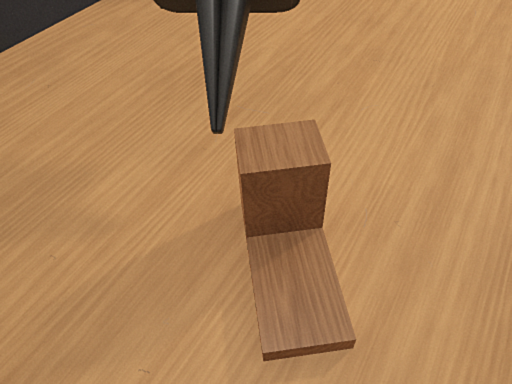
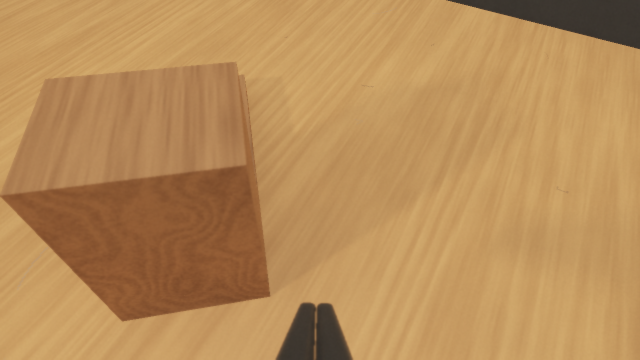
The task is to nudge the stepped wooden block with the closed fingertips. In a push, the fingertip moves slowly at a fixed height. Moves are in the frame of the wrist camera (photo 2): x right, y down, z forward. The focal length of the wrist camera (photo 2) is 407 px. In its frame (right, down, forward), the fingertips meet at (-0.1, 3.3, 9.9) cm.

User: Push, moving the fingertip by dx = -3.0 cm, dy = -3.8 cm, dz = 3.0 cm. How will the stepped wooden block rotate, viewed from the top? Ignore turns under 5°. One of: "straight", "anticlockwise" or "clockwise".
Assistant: anticlockwise

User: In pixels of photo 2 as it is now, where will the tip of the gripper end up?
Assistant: (223, 166)

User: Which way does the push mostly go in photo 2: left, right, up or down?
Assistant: up

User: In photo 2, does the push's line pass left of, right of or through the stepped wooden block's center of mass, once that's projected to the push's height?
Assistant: Right of it

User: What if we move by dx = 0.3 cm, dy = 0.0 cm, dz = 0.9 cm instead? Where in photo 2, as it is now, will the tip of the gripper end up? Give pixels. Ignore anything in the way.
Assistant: (328, 306)

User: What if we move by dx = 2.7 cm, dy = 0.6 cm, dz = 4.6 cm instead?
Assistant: (393, 291)

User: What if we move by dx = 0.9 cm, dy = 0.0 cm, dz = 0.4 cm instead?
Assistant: (351, 312)

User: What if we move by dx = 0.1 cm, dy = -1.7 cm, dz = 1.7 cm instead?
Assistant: (320, 236)

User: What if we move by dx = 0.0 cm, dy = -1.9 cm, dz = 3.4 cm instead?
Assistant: (317, 225)
